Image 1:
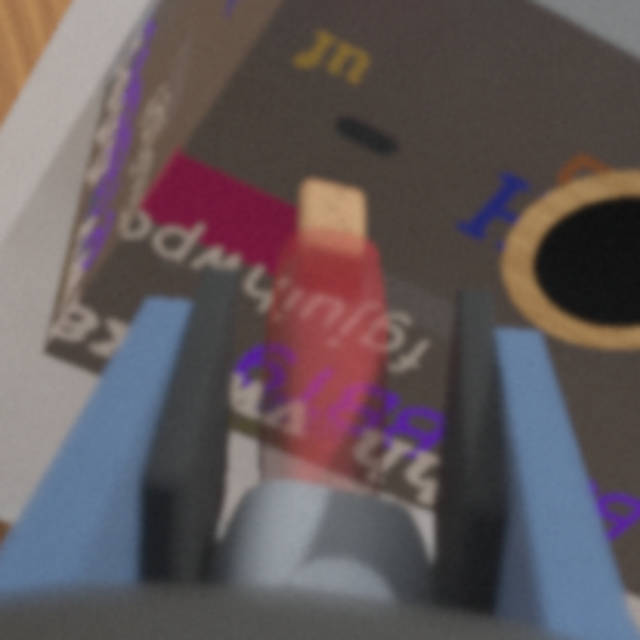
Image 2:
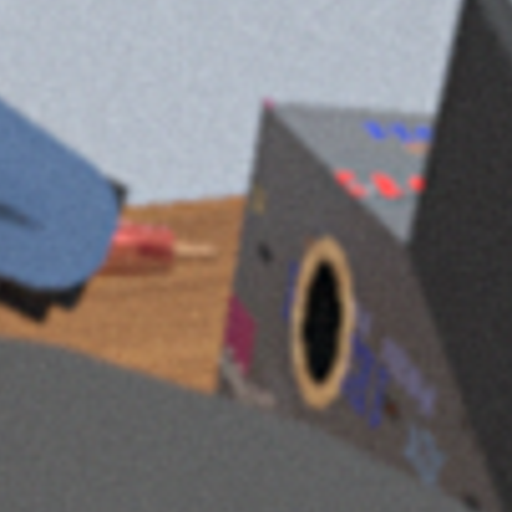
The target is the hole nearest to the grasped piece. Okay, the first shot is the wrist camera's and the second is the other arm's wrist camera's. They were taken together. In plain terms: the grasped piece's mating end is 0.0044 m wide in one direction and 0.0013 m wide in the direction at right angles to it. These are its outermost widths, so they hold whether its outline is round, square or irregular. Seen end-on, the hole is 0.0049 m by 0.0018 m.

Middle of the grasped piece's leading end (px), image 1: (332, 191)
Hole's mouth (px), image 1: (366, 136)
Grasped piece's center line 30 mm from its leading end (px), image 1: (316, 564)
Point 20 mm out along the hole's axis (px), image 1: (347, 346)
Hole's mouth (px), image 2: (264, 252)
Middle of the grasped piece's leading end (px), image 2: (213, 252)
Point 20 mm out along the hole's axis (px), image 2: (102, 240)
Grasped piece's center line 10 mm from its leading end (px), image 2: (133, 249)
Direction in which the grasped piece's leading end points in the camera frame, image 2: [0.98, 0.04, 0.19]
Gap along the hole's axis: 5.8 mm
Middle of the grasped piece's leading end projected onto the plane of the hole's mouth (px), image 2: (259, 255)
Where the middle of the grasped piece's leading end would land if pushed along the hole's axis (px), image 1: (338, 135)

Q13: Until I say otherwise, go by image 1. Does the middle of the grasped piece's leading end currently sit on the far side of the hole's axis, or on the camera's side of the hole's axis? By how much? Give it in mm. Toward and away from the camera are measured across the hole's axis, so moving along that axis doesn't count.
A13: Far side, 0.2 mm

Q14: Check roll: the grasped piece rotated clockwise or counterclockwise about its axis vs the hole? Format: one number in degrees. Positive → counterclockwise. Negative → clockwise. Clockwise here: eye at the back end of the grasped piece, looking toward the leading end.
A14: +13

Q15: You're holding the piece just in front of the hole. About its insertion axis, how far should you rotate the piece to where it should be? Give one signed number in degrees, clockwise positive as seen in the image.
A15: +13°

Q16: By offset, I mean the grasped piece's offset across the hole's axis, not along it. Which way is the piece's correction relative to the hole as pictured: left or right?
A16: Right

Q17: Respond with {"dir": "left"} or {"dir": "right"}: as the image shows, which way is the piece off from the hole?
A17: {"dir": "left"}

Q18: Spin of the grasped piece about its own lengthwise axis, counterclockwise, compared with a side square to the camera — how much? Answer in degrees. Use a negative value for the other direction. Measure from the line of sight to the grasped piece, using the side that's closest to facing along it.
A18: -14

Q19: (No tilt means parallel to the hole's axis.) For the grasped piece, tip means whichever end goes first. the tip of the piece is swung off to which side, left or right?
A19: left

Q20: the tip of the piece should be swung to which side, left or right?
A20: right

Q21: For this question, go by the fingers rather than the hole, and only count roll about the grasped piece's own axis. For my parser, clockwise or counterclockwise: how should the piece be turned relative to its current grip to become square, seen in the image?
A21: counterclockwise

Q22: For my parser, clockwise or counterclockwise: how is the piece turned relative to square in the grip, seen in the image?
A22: clockwise

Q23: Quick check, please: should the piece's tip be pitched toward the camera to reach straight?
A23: No

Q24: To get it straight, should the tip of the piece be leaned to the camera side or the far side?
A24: Lean it 3° to the far side.
